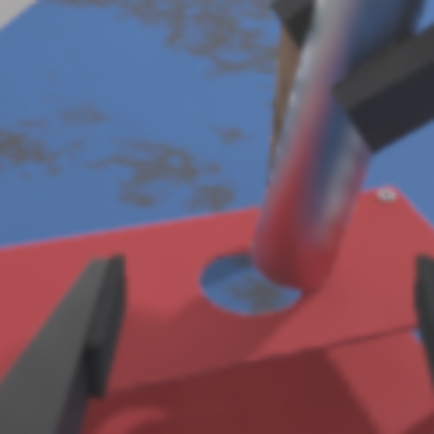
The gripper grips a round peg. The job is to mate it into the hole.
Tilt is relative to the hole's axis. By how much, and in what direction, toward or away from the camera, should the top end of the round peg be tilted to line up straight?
13° away from the camera

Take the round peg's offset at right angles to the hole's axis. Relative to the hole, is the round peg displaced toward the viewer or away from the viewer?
Away from the viewer

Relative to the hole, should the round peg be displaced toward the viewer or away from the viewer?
Toward the viewer

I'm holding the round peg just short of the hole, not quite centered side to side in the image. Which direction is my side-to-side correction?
Leftward.

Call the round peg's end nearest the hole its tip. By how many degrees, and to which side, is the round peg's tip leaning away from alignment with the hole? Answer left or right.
7 degrees, left

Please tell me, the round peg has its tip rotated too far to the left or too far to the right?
Too far to the left.
